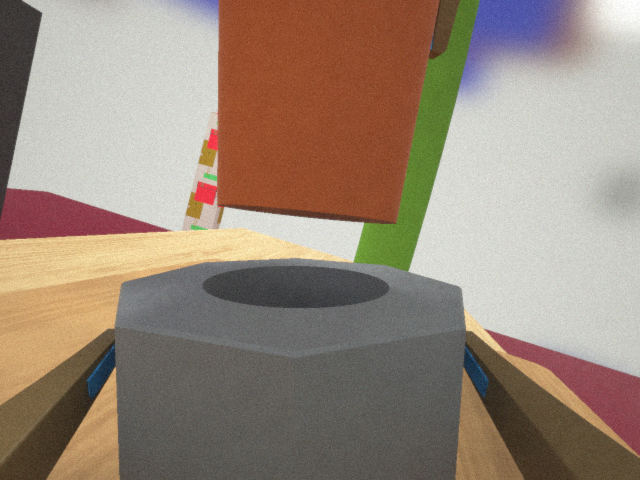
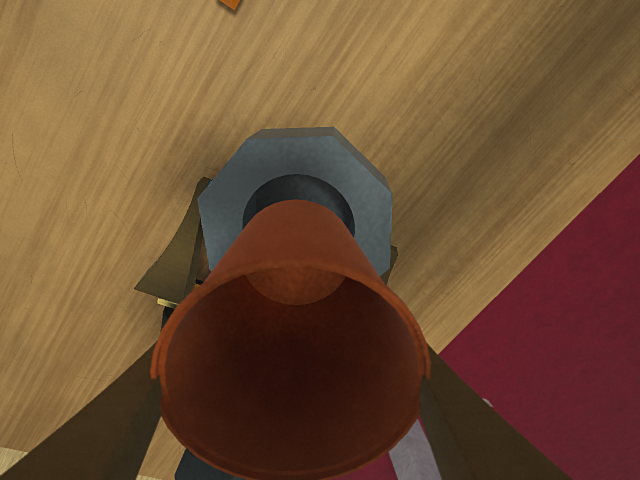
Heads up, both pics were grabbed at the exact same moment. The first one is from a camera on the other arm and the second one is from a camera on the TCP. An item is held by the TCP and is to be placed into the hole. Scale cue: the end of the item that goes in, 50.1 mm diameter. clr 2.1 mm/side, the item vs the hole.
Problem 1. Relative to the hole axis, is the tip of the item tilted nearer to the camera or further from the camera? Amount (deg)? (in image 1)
nearer, 5°
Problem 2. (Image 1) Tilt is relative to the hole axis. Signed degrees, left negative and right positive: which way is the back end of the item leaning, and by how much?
+4°
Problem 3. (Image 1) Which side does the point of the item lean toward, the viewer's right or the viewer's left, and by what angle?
The viewer's left, 4°
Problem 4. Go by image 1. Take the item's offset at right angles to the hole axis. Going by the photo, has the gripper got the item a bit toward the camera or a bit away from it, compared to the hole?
A bit toward the camera, 3.2 mm.
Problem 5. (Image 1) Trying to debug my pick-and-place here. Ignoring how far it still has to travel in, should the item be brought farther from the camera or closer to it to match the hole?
Farther
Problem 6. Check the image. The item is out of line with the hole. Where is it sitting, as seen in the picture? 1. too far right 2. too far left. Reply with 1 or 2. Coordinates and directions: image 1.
1
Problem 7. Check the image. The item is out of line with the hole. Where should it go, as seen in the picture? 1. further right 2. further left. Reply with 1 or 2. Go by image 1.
2
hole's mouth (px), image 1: (297, 282)
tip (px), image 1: (307, 215)
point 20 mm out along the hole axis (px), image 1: (298, 214)
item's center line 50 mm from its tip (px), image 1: (325, 38)
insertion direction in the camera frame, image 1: [-0.03, 0.99, 0.11]
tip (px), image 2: (296, 255)
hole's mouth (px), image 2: (298, 229)
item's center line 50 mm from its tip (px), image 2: (295, 318)
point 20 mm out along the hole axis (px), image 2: (293, 247)
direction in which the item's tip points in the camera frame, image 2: [-0.05, -0.35, 0.93]
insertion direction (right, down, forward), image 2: [0.05, -0.40, 0.92]
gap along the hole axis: 20.2 mm
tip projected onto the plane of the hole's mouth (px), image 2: (301, 237)
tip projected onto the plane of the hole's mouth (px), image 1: (305, 284)
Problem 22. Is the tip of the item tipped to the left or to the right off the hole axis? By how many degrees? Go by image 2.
left, 5°
